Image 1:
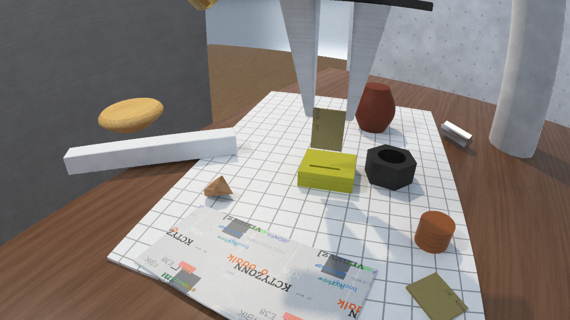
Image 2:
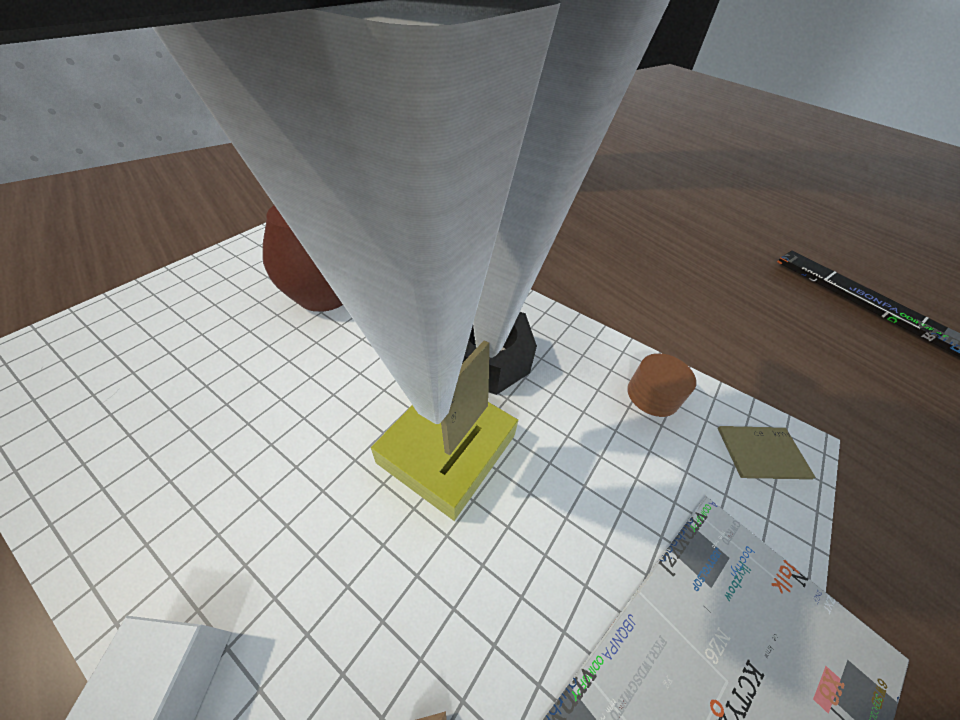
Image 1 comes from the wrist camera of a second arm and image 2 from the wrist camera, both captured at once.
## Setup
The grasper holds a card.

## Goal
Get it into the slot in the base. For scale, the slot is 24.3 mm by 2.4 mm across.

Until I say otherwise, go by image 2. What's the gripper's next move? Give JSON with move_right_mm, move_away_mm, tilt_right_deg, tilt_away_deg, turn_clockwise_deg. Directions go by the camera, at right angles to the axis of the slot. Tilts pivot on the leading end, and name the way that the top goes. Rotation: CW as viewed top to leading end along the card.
{"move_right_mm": -1.7, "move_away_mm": 1.2, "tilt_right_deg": 4, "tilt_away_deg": -3, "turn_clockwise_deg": 2}
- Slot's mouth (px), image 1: (324, 167)
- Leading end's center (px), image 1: (325, 149)
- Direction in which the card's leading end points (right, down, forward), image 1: [-0.05, 0.90, 0.43]
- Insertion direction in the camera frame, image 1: [-0.01, 0.87, 0.50]
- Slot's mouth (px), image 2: (461, 448)
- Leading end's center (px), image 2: (467, 428)
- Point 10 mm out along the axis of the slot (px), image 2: (462, 435)
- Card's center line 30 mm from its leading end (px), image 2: (465, 369)
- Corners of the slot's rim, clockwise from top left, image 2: (476, 424), (481, 427), (444, 475), (439, 471)
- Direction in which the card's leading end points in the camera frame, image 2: [0.00, 0.69, 0.72]
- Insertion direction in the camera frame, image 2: [-0.06, 0.65, 0.76]
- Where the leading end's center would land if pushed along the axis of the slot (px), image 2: (465, 451)
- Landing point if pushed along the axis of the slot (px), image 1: (324, 168)
